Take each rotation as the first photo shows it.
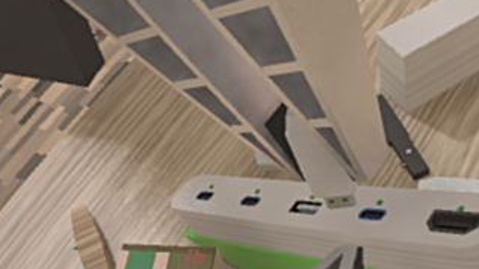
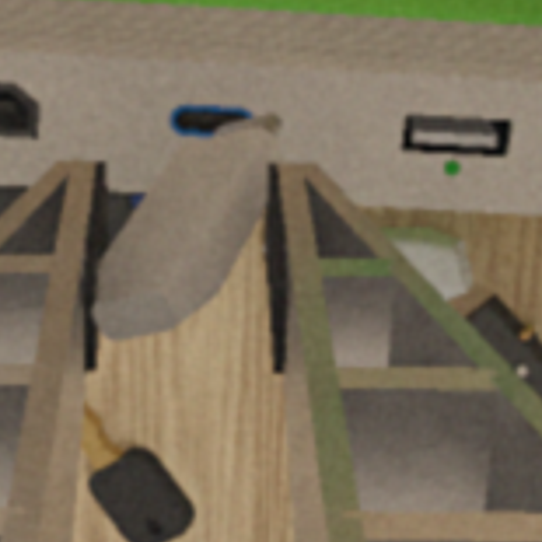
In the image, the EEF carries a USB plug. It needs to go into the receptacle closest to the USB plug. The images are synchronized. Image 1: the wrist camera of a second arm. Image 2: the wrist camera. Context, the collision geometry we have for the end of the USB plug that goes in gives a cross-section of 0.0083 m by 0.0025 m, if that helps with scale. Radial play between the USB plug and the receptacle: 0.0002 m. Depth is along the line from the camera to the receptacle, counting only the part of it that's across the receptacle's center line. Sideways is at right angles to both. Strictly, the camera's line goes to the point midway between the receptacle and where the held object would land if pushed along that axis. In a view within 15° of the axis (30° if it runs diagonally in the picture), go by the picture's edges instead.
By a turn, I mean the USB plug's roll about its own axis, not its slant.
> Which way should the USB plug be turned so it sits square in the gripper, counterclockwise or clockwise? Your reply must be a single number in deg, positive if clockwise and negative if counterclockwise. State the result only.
26
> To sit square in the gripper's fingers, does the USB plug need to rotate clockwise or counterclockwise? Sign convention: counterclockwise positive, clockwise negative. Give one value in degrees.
-26
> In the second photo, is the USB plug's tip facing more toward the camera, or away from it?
away
